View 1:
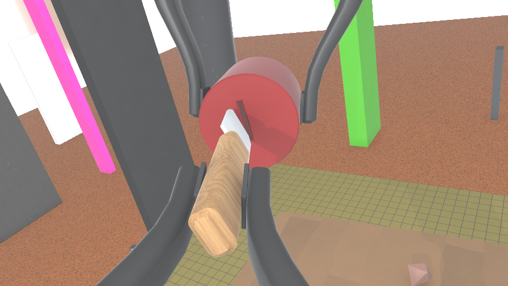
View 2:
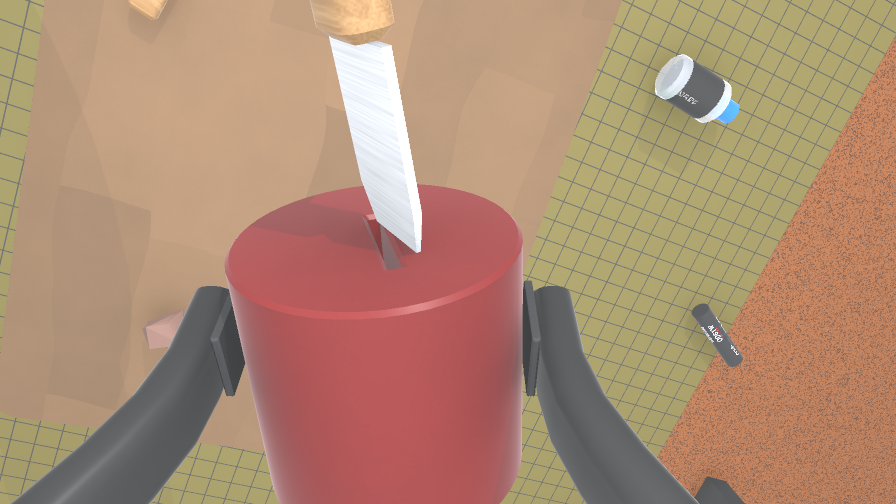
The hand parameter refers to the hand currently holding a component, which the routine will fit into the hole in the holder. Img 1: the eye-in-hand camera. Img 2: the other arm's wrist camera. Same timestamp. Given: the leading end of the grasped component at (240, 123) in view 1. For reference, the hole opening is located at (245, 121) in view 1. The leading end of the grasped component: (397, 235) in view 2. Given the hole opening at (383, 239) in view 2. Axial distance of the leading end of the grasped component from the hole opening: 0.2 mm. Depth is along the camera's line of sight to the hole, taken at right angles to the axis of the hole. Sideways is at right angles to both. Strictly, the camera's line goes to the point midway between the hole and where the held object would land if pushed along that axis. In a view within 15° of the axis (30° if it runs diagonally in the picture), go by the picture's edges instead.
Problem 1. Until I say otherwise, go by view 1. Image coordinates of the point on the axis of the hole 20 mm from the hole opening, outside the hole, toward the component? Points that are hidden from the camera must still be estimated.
(238, 135)

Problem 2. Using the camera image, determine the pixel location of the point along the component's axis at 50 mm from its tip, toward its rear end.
(231, 158)

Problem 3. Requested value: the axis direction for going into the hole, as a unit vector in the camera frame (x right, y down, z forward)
[0.13, -0.37, 0.92]

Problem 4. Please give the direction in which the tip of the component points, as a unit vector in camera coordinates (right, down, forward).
[0.03, -0.33, 0.94]

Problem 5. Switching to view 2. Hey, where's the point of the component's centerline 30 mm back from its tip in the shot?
(364, 72)

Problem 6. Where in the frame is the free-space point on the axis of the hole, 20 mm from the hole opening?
(372, 131)

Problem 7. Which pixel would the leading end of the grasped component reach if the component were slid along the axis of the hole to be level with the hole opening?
(397, 236)

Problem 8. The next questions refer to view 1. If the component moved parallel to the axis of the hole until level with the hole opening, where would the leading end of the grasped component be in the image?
(240, 123)

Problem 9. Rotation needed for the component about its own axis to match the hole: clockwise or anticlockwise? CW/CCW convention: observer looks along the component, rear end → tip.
clockwise

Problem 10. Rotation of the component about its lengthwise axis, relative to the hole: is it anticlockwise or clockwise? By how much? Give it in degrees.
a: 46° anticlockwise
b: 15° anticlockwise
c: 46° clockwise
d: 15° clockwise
b

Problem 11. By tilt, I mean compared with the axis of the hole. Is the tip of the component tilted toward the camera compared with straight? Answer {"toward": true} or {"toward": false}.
{"toward": false}

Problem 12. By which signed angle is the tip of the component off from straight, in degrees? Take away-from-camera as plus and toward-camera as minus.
+5°

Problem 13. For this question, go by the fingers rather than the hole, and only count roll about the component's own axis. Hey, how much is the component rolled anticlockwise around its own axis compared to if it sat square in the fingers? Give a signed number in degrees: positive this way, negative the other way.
31

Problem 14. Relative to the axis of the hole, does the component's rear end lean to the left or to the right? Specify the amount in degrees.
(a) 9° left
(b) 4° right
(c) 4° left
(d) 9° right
b

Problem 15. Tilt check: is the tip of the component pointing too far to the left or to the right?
left

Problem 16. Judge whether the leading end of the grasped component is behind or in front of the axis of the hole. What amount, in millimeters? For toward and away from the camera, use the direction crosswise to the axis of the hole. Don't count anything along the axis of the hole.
behind, 1.9 mm

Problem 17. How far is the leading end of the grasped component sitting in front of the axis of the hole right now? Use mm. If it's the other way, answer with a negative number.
-1.9
